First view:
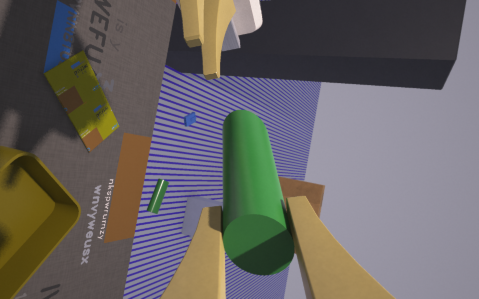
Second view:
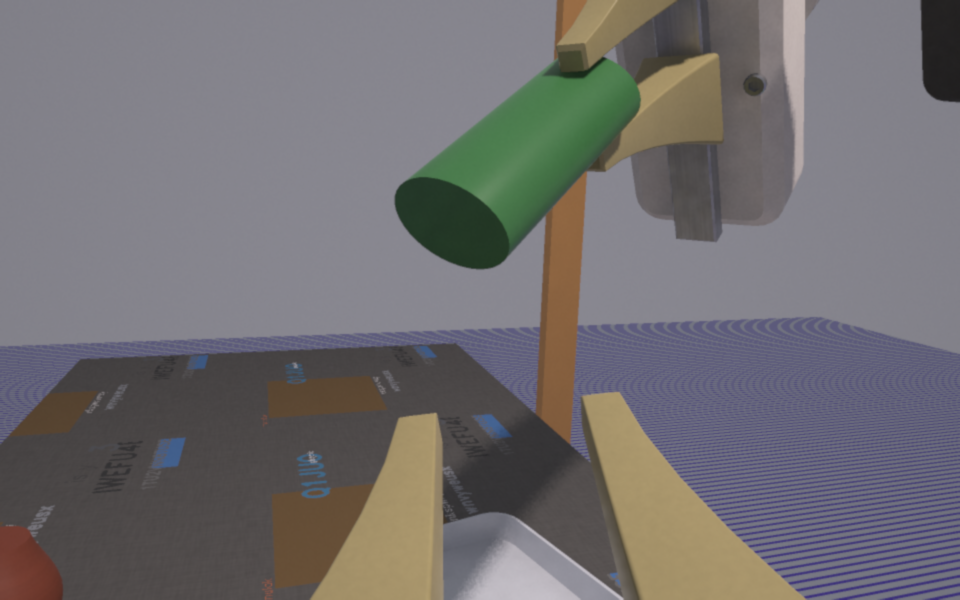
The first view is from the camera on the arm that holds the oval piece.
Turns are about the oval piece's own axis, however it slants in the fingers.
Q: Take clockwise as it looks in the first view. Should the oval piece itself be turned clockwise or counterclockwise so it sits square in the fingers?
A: clockwise
